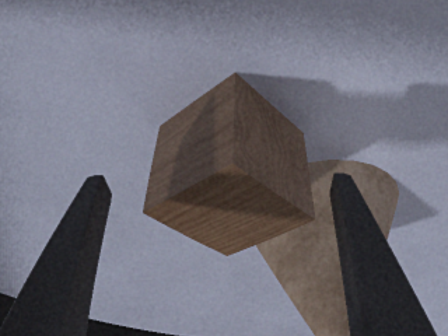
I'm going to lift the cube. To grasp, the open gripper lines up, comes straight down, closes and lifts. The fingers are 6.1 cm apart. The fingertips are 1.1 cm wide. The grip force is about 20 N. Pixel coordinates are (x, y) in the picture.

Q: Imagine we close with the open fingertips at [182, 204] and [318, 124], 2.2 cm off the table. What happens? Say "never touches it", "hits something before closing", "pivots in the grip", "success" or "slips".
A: success
